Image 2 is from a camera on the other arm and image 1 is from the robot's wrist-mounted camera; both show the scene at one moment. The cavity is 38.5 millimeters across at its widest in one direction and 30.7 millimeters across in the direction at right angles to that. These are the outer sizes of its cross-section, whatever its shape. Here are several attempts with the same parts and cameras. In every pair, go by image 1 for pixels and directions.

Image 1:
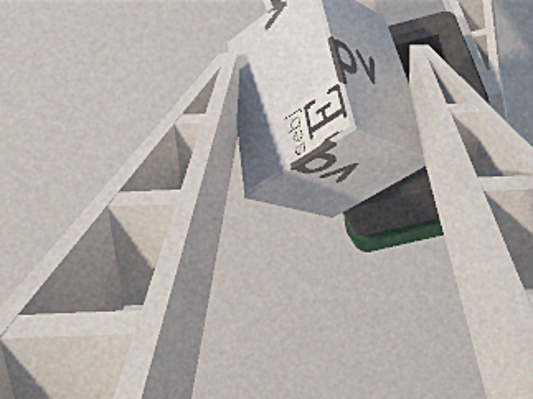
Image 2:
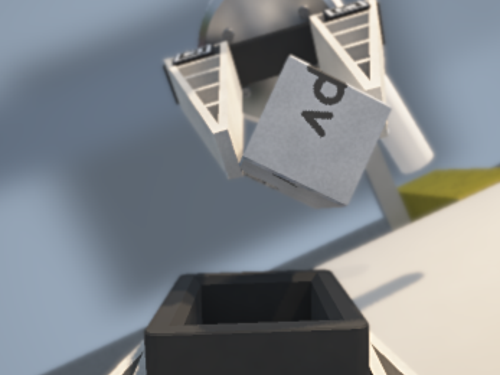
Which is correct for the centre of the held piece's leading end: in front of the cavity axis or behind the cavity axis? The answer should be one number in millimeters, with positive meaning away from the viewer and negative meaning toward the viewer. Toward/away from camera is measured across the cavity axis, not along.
-16.1

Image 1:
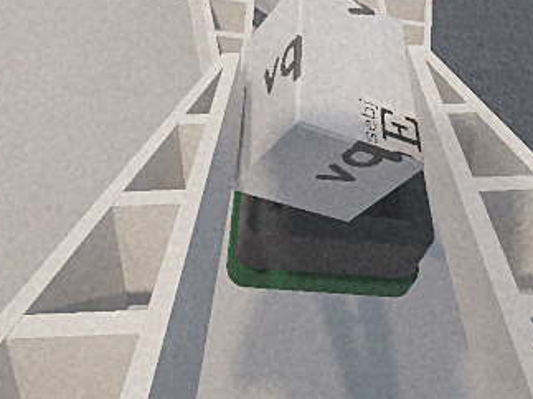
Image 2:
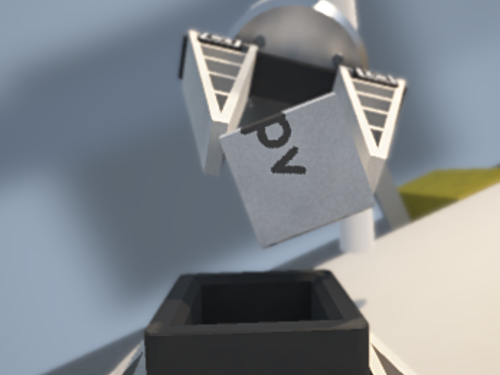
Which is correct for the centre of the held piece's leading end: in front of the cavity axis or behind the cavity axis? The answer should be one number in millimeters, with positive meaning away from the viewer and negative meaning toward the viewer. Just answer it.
-13.8

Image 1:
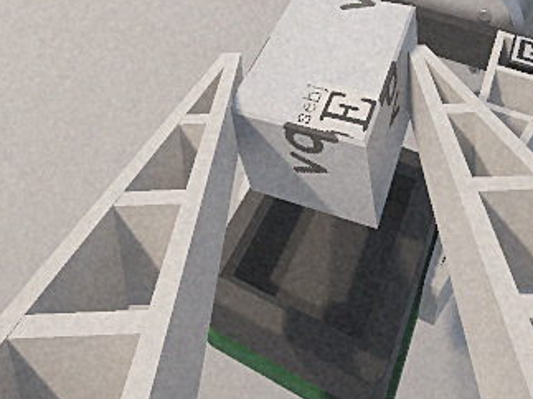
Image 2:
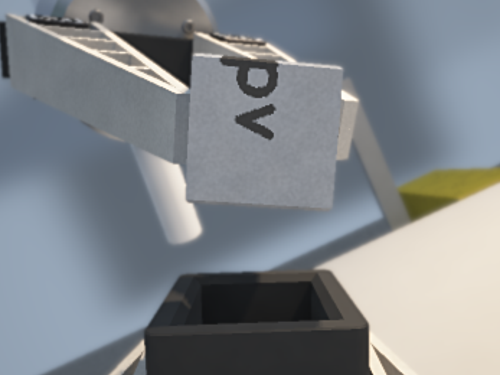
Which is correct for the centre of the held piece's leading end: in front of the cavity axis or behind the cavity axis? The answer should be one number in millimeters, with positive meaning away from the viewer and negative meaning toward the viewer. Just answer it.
+6.6

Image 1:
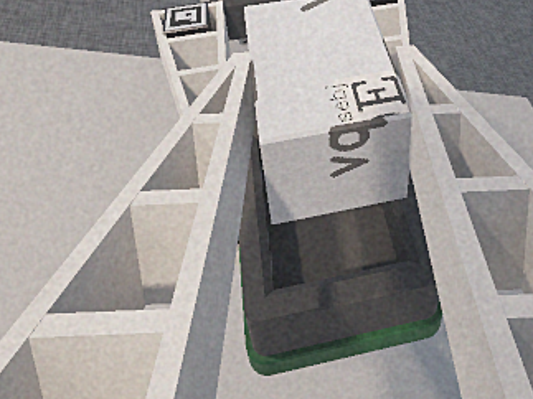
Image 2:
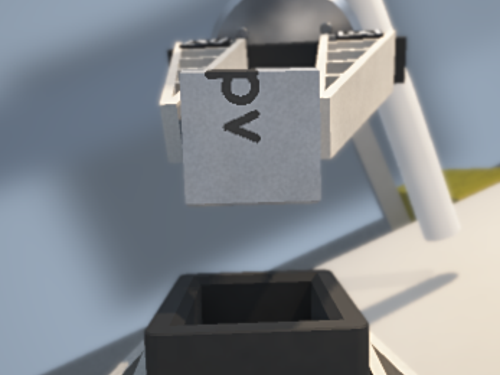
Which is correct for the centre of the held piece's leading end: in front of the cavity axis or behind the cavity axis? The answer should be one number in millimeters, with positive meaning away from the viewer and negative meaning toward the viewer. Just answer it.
-1.2
